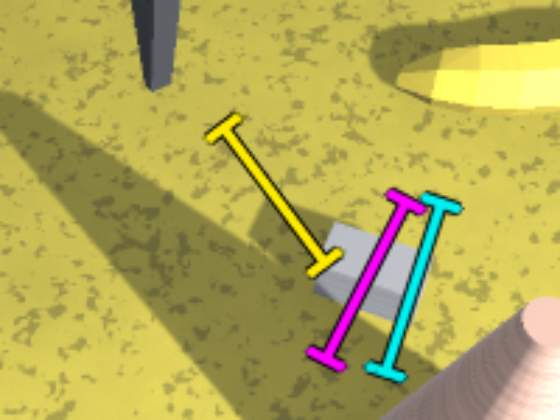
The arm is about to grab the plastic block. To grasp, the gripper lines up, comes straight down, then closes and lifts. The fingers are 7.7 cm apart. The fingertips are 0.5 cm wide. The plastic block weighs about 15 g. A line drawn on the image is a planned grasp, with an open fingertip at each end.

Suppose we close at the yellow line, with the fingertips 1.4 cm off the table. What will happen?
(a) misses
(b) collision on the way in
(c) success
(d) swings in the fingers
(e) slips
b
